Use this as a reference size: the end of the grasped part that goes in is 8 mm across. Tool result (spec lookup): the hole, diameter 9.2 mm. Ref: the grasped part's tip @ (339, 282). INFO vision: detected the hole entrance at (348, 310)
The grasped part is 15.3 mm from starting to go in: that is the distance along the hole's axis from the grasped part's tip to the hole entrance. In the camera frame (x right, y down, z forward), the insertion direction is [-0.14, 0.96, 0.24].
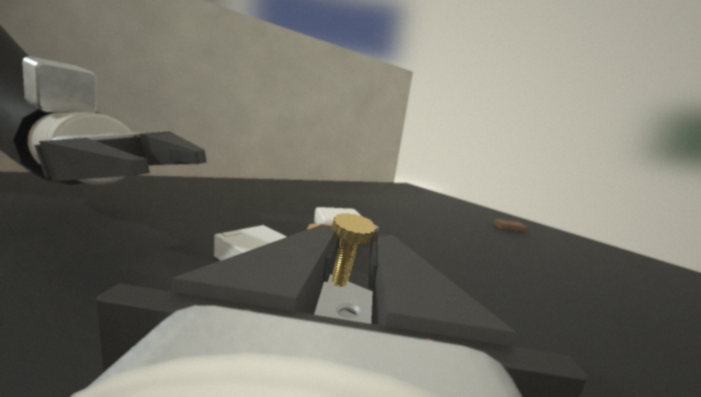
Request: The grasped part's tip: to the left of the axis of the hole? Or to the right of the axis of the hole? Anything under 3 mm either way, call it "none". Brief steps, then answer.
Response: Lower end at (339, 282), hole at (348, 310)
Gap along the axis ≈ 15.3 mm
Pushed straight in, it lands at (335, 309)
Its miss has a component of 13.3 px to the left
Scale that way ≈ 2.01 px/mm
Offset = 13.3 / 2.01 = 6.6 mm
=> left
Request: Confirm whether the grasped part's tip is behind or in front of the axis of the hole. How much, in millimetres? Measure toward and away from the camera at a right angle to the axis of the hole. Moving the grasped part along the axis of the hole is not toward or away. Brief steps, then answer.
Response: Lower end at (339, 282), hole at (348, 310)
Gap along the axis ≈ 15.3 mm
Pushed straight in, it lands at (335, 309)
Its miss has a component of 1.5 px toward the viewer
Scale that way ≈ 1.2 px/mm
Offset = 1.5 / 1.2 = 1.2 mm
=> in front, 1.2 mm
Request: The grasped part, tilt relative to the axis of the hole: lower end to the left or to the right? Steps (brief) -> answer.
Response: Lower end at (339, 282)
30 mm back along its center line: (353, 227)
If it were straight, that would be at (347, 223)
The difference has a component of 7.2 px to the right
At about 2.21 px/mm, that's 7.2 / 2.21 = 3.3 mm
Its back end leans asin(3.3 / 30) = 6° that way, so its lower end points to the left
=> left
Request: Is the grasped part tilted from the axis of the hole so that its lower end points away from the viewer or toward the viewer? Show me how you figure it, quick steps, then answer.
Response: Lower end at (339, 282)
30 mm back along its center line: (353, 227)
If it were straight, that would be at (347, 223)
The difference has a component of 2.5 px toward the viewer
At about 0.68 px/mm, that's 2.5 / 0.68 = 3.7 mm
Its back end leans asin(3.7 / 30) = 7° that way, so its lower end points away from the viewer
=> away
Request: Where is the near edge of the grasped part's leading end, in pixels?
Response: (338, 287)
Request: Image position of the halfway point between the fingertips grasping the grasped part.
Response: (356, 239)
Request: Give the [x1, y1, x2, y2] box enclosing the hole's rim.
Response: [339, 304, 357, 316]
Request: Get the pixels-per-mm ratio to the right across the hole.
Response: 2.0
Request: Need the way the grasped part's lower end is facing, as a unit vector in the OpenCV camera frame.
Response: [-0.24, 0.90, 0.35]
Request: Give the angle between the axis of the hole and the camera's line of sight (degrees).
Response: 56°
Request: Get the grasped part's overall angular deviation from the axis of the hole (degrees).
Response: 9°
